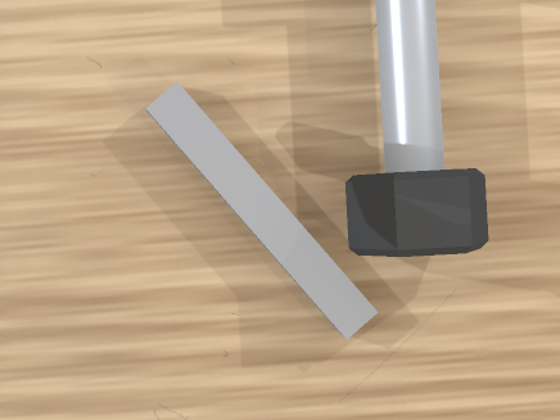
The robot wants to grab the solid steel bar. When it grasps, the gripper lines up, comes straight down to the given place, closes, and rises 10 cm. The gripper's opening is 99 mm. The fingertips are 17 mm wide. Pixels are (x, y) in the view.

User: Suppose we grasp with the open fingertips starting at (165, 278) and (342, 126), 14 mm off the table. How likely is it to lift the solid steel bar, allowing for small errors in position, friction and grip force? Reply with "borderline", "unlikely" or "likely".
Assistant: borderline
